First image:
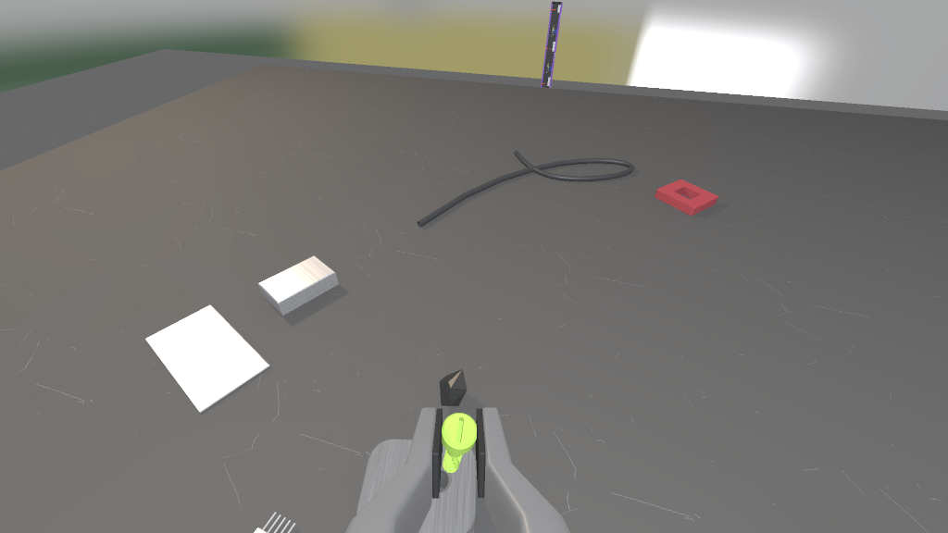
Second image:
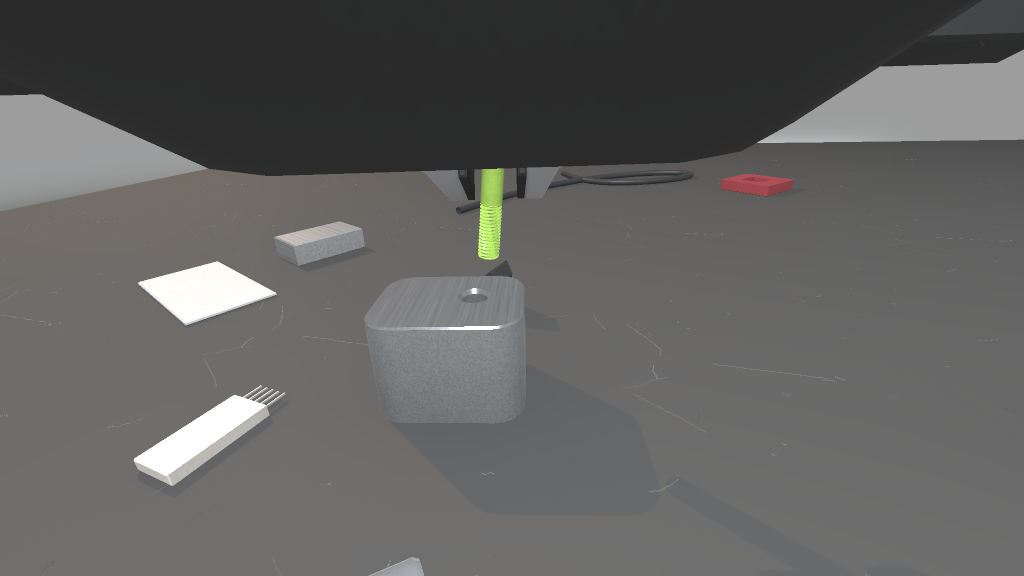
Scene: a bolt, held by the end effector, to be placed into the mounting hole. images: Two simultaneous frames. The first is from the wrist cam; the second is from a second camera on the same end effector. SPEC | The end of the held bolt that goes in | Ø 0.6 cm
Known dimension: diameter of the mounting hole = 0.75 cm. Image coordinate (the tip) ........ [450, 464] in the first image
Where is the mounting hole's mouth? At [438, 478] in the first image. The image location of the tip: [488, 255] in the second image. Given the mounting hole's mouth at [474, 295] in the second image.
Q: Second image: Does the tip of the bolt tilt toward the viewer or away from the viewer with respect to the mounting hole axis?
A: Away

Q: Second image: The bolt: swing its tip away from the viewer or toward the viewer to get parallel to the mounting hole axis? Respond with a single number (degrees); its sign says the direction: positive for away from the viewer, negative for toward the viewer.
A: -5

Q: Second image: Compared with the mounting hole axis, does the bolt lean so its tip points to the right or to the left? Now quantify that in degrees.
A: 6° left

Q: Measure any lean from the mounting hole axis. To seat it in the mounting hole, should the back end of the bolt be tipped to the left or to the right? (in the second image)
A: left
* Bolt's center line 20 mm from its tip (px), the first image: [456, 443]
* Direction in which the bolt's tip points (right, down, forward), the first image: [-0.14, 0.71, 0.69]
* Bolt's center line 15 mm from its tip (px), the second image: [491, 204]
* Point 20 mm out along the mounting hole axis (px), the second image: [469, 229]
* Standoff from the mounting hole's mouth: 12 mm
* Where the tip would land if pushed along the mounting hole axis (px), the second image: [490, 294]
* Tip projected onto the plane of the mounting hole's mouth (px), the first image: [451, 478]

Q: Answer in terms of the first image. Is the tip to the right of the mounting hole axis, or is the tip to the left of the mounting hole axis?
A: Right

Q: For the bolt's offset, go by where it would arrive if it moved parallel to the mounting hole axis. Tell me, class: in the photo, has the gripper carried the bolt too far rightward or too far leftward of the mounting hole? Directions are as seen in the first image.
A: It has carried it too far rightward.

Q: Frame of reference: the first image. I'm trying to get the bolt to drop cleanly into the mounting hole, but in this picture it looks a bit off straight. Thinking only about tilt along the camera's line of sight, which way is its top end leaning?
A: Toward the camera

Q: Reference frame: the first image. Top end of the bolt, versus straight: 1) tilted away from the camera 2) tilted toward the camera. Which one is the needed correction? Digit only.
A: 1
